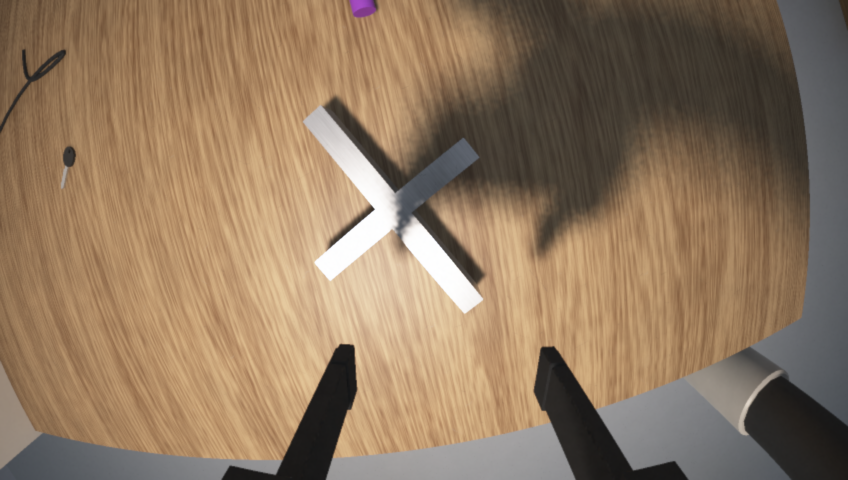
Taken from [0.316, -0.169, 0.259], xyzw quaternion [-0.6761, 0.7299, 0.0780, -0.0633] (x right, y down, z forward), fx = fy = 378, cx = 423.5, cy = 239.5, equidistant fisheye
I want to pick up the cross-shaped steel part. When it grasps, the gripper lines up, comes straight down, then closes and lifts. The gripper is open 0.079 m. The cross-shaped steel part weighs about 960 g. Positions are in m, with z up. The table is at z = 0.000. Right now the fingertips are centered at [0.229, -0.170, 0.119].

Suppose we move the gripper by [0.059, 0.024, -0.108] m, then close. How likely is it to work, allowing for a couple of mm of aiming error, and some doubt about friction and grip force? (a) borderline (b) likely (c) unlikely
b
